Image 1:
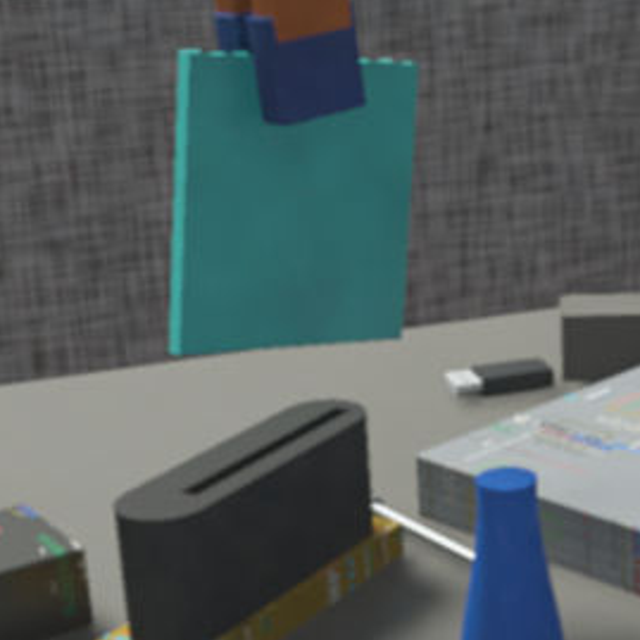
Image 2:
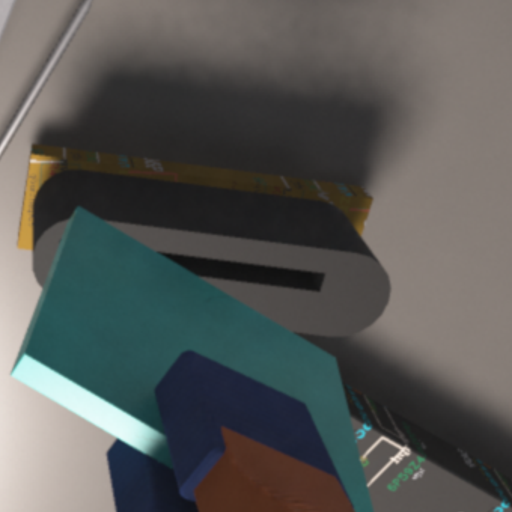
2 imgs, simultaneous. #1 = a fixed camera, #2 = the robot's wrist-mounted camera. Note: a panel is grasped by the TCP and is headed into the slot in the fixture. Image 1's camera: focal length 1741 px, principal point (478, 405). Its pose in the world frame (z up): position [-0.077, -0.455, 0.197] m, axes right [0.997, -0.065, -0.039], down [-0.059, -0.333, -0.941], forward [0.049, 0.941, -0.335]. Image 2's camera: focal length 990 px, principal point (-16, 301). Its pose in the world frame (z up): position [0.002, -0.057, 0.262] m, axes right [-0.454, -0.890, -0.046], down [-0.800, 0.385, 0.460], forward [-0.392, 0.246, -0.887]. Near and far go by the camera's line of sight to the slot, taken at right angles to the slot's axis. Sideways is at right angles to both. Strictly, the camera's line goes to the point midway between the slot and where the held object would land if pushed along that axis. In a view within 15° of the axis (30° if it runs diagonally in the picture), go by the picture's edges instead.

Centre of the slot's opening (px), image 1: (270, 448)
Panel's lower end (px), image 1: (290, 345)
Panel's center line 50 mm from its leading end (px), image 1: (300, 139)
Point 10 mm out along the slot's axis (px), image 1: (267, 411)
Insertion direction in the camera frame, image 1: [0.04, 0.94, 0.34]
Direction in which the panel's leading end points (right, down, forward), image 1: [-0.07, 0.97, 0.22]
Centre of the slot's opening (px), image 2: (190, 265)
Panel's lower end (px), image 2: (201, 290)
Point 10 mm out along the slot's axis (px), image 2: (196, 284)
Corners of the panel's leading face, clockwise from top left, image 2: (78, 205), (335, 357), (322, 372), (67, 222)
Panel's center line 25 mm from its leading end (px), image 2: (200, 341)
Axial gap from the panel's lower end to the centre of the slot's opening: 27.0 mm
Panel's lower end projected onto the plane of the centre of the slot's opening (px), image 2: (184, 239)
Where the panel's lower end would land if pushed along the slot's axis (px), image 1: (298, 448)
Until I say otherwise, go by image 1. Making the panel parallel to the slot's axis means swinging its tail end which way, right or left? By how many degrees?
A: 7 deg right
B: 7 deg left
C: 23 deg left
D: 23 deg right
B
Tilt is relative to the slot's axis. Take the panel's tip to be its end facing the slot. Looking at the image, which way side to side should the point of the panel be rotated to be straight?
Right
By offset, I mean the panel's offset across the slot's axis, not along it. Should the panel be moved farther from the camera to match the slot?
Yes
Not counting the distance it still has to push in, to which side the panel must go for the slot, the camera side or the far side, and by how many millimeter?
To the far side, 1.8 mm.
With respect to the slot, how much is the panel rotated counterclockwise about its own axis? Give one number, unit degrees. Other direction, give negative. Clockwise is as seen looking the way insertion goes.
-21
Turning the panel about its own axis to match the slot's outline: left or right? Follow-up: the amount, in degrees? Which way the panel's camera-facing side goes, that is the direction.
Right, 21 deg
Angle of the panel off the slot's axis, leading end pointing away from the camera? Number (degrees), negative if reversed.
-6
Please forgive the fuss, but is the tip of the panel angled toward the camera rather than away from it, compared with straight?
Yes
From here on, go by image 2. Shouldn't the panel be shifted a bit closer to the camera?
No
